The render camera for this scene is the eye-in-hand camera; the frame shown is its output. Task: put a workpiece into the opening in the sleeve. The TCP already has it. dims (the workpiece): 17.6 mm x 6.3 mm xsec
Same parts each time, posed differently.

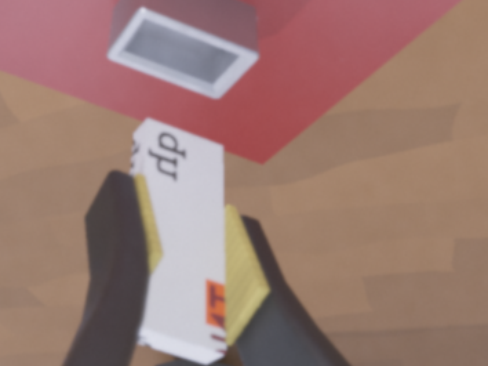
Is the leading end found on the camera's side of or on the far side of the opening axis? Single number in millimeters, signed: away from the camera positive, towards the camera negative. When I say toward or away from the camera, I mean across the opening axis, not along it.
+3
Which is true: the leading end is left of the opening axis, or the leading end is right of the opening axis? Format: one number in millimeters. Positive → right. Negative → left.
0
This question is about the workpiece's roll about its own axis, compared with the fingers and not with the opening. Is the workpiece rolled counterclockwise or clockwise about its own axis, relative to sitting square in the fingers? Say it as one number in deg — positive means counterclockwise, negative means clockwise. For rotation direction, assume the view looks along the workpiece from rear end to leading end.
0
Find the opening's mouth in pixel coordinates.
(181, 57)
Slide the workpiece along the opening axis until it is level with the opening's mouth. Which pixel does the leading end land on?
(180, 66)
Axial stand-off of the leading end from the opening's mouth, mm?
20 mm

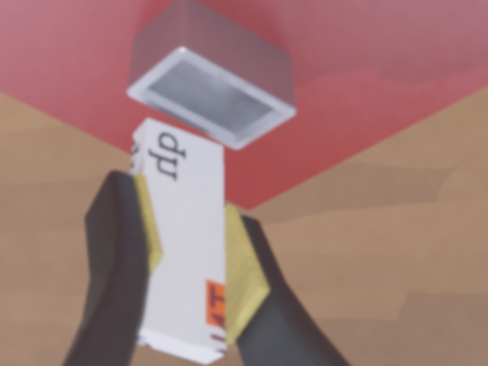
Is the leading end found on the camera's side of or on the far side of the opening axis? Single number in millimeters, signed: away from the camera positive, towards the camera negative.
+9
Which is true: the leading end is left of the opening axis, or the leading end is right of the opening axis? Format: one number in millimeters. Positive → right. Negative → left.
-6
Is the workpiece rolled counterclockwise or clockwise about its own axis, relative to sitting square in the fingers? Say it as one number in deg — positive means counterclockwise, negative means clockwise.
0
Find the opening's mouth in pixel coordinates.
(210, 103)
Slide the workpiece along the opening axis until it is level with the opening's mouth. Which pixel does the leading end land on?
(178, 127)
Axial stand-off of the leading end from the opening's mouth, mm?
3 mm

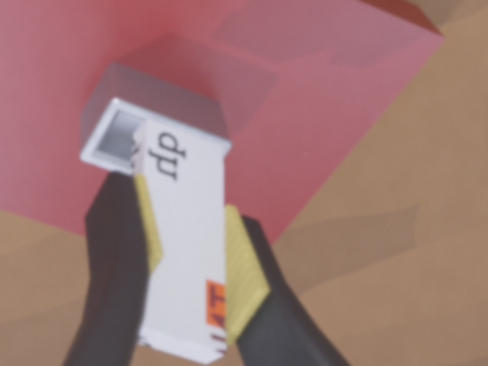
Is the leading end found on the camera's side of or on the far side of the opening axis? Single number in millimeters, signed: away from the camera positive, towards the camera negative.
-8
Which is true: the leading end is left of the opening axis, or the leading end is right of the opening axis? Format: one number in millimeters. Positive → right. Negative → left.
+5
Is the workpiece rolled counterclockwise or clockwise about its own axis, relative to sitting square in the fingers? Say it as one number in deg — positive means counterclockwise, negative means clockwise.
0
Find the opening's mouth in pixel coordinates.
(155, 151)
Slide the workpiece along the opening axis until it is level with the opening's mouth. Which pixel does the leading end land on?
(174, 120)
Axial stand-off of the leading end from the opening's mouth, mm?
6 mm

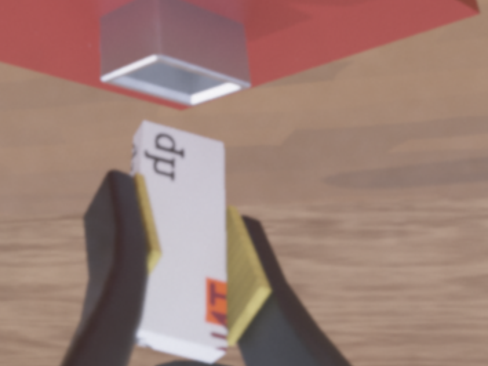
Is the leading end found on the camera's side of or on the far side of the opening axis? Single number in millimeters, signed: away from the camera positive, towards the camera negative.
-3
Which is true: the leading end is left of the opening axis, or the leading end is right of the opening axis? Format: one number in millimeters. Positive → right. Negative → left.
-1
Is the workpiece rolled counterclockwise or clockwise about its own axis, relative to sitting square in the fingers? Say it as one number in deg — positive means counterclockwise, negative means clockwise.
+7
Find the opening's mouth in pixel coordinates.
(177, 84)
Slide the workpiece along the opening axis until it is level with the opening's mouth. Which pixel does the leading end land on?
(174, 79)
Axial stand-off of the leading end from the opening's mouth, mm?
13 mm
